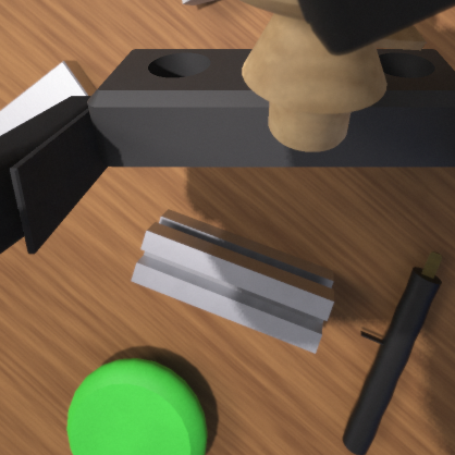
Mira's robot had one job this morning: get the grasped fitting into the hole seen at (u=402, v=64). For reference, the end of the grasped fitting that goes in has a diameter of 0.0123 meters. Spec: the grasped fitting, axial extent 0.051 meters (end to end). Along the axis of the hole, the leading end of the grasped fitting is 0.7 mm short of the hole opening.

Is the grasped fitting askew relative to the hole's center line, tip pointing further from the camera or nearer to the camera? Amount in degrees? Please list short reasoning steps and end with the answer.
If it were straight, the grasped fitting would be seen about 57° from end-on
It's seen about 54° from end-on
Its back end leans 57 - 54 = 3° nearer to the camera, so its tip points further from the camera
Answer: 3° further
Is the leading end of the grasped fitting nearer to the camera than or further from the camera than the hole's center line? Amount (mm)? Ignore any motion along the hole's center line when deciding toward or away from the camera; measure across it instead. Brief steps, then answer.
Tip at (307, 127), hole at (402, 64)
Gap along the axis ≈ 0.7 mm
Pushed straight in, it lands at (307, 131)
Its miss has a component of 74.3 px nearer to the camera
Scale that way ≈ 2.52 px/mm
Offset = 74.3 / 2.52 = 29.5 mm
Answer: 29.5 mm nearer
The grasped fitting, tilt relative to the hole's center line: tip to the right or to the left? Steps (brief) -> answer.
Tip at (307, 127)
10 mm back along its center line: (314, 71)
If it were straight, that would be at (309, 69)
The difference has a component of 5.7 px to the right
At about 6.89 px/mm, that's 5.7 / 6.89 = 0.8 mm
Its back end leans asin(0.8 / 10) = 5° that way, so its tip points to the left
Answer: Left
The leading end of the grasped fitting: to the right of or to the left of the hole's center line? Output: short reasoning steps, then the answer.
Tip at (307, 127), hole at (402, 64)
Gap along the axis ≈ 0.7 mm
Pushed straight in, it lands at (307, 131)
Its miss has a component of 86.7 px to the left
Scale that way ≈ 5.52 px/mm
Offset = 86.7 / 5.52 = 15.7 mm
Answer: Left
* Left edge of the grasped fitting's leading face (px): (271, 120)
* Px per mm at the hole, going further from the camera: 1.9
